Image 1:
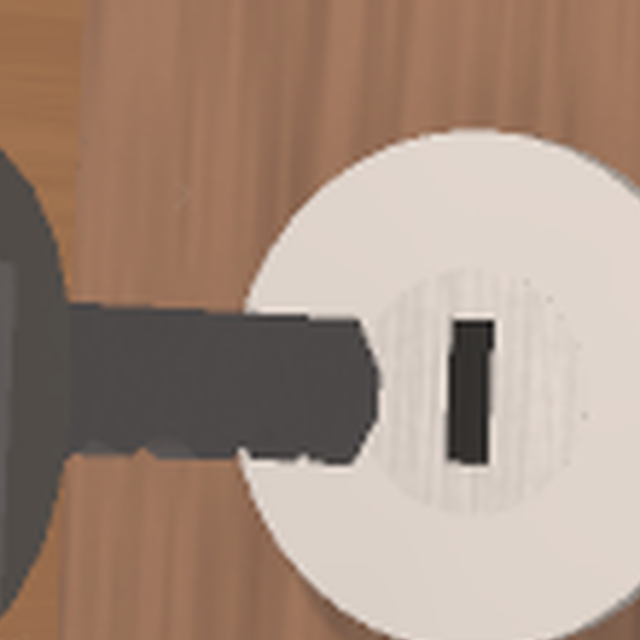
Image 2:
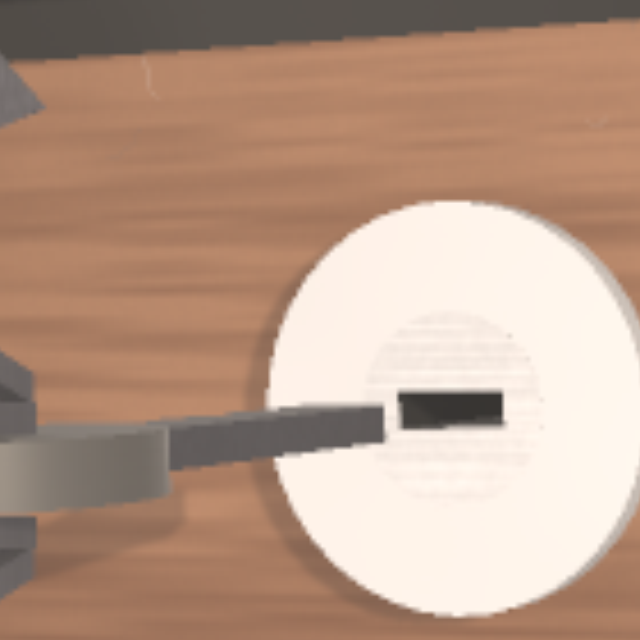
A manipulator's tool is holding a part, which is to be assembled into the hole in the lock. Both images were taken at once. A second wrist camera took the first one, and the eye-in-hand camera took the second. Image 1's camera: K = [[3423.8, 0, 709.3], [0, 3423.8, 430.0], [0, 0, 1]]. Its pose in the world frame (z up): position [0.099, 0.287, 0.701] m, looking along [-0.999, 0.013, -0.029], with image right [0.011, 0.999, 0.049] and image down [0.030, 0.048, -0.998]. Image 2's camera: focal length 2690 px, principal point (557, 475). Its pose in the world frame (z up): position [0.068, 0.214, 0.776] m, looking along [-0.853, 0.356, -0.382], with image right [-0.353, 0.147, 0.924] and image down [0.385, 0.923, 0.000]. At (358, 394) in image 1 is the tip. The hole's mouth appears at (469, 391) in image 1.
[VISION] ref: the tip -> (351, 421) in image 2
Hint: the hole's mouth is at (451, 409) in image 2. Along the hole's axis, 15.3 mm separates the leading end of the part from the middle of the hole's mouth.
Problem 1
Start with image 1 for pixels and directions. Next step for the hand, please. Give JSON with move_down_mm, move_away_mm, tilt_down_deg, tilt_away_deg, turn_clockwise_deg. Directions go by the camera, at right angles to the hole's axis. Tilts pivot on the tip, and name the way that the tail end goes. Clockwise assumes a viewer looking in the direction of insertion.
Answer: {"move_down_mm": -0.1, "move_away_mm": 0.0, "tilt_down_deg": 0, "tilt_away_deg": 0, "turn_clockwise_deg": 0}
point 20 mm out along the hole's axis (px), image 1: (319, 392)
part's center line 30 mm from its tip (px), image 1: (76, 393)
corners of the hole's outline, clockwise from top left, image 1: (450, 318), (494, 320), (488, 465), (444, 462)
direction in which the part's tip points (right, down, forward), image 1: [0.31, -0.01, 0.95]
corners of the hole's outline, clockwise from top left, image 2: (398, 391), (503, 390), (504, 428), (399, 428)
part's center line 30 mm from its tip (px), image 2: (104, 450)
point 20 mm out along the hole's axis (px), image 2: (318, 424)
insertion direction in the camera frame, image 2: [0.38, -0.07, 0.92]
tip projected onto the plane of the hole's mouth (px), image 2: (450, 410)
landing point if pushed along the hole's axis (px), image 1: (470, 393)
